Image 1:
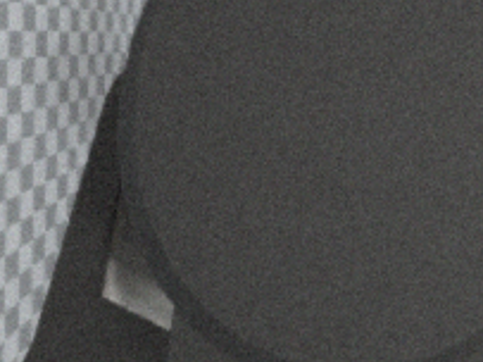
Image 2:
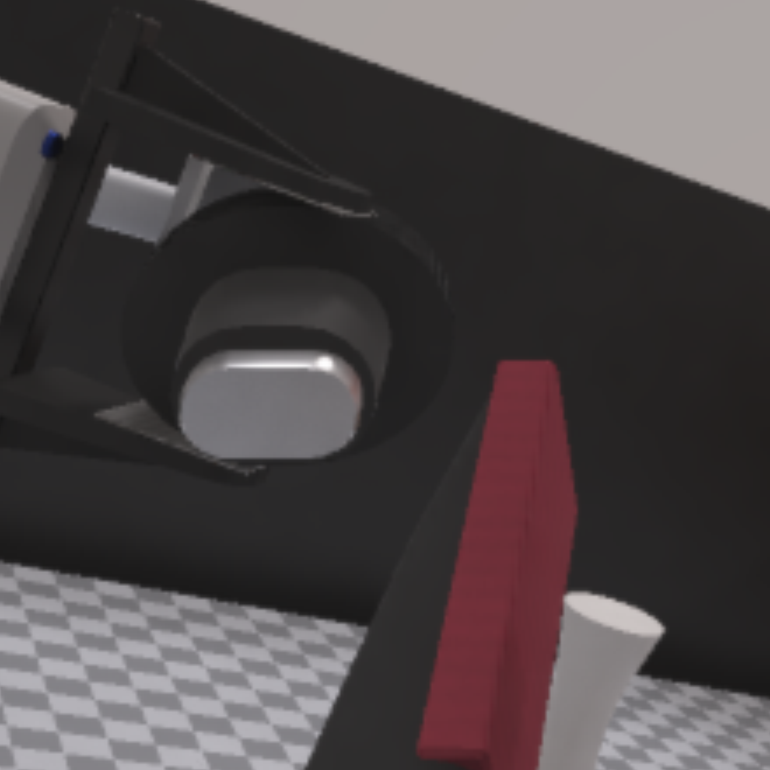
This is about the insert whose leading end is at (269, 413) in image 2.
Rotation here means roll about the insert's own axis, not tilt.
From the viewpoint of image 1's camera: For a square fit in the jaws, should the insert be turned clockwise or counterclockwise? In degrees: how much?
Counterclockwise, 20 degrees

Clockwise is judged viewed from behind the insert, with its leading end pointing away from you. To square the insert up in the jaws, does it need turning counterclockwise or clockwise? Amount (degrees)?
Counterclockwise, 20 degrees

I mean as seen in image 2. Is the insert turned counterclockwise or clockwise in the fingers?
Counterclockwise

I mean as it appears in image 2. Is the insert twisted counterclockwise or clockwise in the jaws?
Counterclockwise
